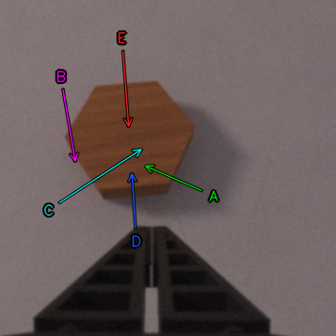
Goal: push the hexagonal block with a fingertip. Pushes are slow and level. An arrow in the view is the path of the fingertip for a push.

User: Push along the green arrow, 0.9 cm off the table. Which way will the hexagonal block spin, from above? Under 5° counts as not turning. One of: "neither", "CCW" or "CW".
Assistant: CW
